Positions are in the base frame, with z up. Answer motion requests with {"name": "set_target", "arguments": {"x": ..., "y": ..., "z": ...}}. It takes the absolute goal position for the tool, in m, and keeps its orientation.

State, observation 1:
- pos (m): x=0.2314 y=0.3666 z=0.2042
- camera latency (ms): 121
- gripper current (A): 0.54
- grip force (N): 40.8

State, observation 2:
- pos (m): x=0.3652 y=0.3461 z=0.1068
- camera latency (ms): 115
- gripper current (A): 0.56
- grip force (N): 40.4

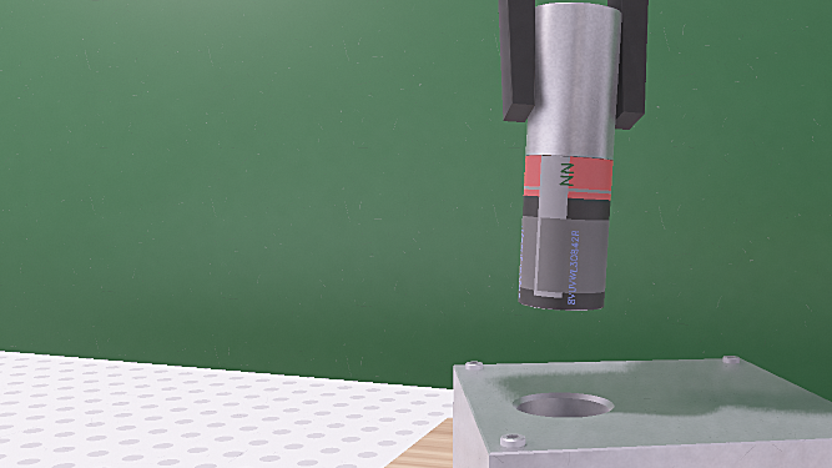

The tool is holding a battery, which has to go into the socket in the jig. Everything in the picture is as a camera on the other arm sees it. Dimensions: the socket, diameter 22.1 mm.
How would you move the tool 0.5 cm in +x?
{"name": "set_target", "arguments": {"x": 0.3702, "y": 0.3461, "z": 0.1068}}
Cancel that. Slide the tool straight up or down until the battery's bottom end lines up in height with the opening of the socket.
{"name": "set_target", "arguments": {"x": 0.3652, "y": 0.3461, "z": 0.0838}}
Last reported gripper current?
0.56 A
